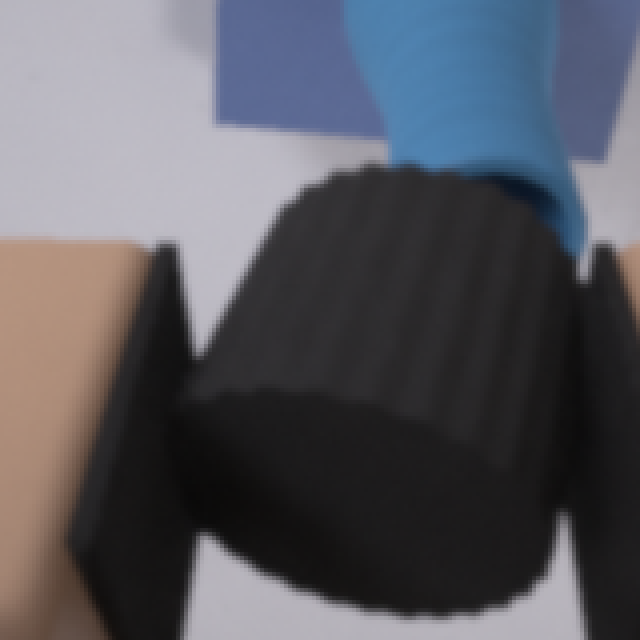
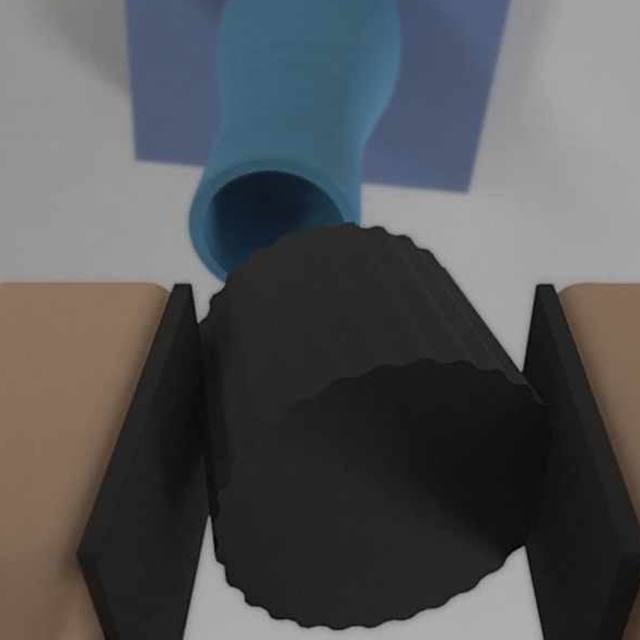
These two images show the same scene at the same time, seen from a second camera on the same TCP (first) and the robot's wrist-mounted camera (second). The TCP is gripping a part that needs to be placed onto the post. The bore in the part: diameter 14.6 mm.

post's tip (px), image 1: (489, 243)
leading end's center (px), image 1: (422, 299)
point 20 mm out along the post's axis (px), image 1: (524, 479)
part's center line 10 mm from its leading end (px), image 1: (375, 440)
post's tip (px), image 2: (274, 233)
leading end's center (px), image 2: (333, 345)
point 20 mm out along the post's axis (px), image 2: (237, 428)
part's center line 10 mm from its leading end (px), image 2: (371, 444)
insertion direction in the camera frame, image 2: [0.00, -0.55, 0.84]
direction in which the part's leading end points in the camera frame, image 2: [-0.26, -0.45, 0.85]
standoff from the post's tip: 10 mm
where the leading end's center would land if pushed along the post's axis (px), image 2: (337, 266)
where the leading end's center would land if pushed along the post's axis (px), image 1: (418, 204)
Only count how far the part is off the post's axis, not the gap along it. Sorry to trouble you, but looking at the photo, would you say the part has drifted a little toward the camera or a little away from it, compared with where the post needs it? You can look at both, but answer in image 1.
toward
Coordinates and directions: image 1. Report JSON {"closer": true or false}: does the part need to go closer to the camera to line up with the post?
{"closer": false}
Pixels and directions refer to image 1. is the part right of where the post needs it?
no
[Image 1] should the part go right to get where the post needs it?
yes
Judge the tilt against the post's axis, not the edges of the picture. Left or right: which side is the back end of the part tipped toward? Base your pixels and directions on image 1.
Left
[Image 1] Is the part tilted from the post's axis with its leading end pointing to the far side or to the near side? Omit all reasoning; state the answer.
near side
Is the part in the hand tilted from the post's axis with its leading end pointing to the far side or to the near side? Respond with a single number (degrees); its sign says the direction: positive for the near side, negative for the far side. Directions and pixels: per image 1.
3
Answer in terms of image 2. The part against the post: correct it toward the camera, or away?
toward the camera
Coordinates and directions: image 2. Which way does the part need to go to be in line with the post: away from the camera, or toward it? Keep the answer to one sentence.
It needs to go toward the camera.
